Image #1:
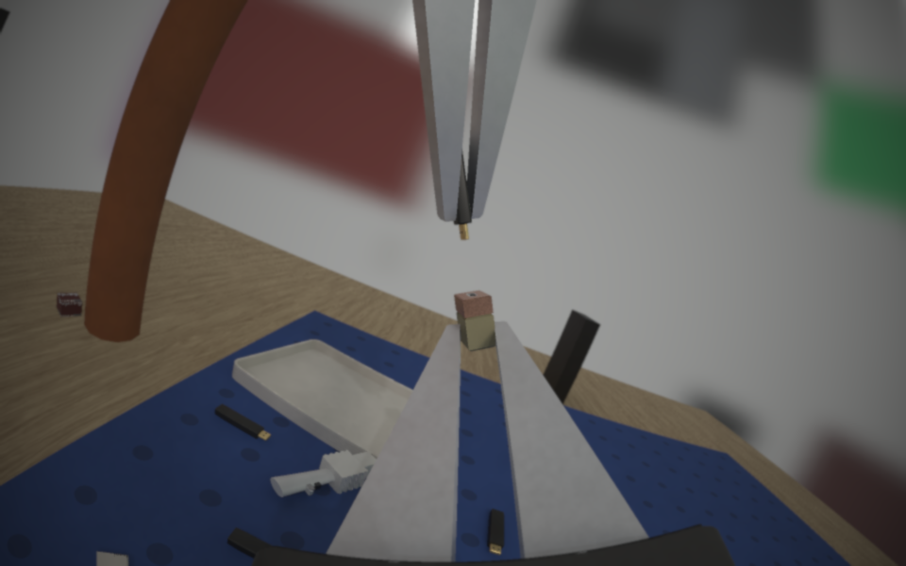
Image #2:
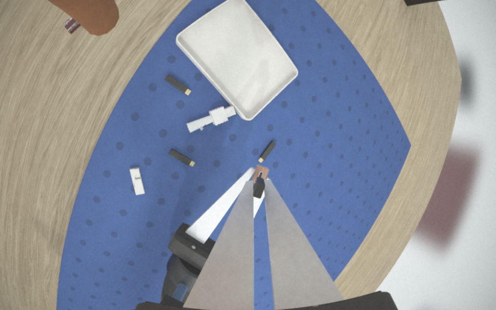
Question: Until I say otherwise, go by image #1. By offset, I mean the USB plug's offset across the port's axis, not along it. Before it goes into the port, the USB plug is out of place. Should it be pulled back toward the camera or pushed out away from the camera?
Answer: Pushed out

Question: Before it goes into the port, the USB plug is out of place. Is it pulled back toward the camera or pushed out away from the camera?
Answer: Pulled back
